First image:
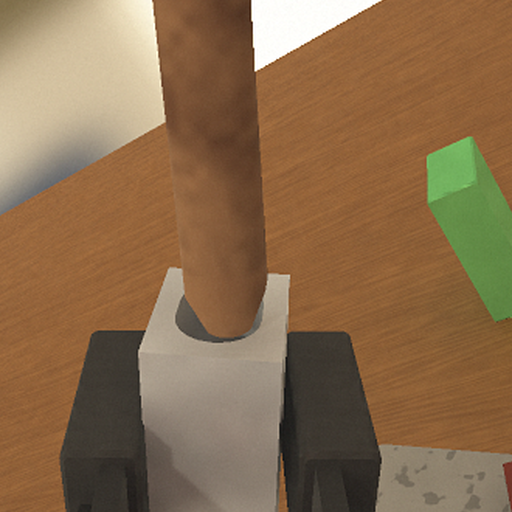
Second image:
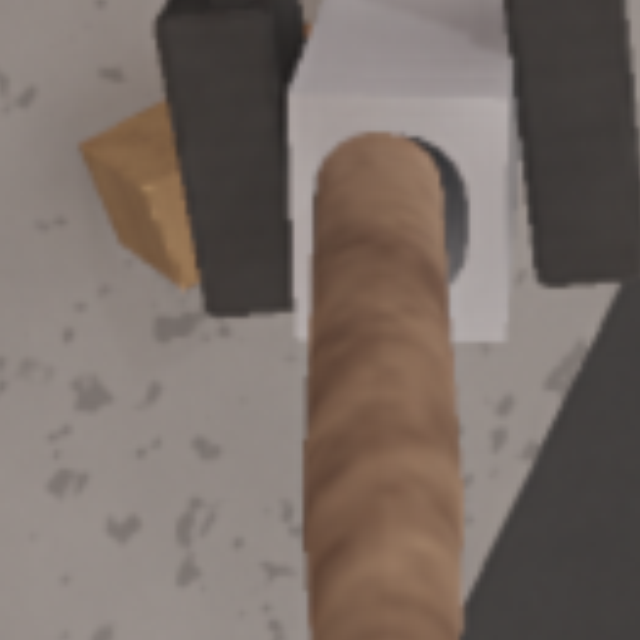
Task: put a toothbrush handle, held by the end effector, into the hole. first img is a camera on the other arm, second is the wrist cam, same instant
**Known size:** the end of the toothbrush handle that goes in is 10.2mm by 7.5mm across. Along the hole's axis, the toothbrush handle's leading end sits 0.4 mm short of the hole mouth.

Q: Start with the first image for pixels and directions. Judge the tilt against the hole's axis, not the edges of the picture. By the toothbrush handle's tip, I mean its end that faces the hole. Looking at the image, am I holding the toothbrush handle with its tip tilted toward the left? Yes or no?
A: No

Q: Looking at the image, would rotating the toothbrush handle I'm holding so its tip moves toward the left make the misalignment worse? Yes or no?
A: No

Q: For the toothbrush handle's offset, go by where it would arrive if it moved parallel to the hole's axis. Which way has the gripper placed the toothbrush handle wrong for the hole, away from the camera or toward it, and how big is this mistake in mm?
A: Toward the camera, 2.6 mm.

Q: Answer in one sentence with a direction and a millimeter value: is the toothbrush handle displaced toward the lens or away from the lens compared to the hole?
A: It is displaced 2.6 mm toward the lens.

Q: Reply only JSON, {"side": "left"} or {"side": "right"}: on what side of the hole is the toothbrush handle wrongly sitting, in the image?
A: {"side": "right"}

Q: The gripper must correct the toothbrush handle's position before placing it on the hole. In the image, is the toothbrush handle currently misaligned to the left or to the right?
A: To the right

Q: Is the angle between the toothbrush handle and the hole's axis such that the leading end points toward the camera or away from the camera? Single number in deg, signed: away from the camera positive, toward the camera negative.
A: -4

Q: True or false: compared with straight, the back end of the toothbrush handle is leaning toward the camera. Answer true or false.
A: false
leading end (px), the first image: (229, 321)
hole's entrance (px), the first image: (220, 310)
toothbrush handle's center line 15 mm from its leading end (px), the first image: (217, 174)
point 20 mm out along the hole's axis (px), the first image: (220, 118)
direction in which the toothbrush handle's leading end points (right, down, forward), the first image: [0.08, 0.91, 0.42]
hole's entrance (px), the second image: (398, 221)
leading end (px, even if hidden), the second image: (377, 185)
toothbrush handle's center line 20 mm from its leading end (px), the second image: (379, 329)
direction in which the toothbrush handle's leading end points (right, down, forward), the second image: [-0.05, -0.50, 0.87]
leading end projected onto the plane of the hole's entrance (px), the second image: (377, 183)
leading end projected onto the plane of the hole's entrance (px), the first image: (229, 324)

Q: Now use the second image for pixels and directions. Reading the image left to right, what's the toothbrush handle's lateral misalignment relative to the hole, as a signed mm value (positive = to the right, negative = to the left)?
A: -1.8 mm
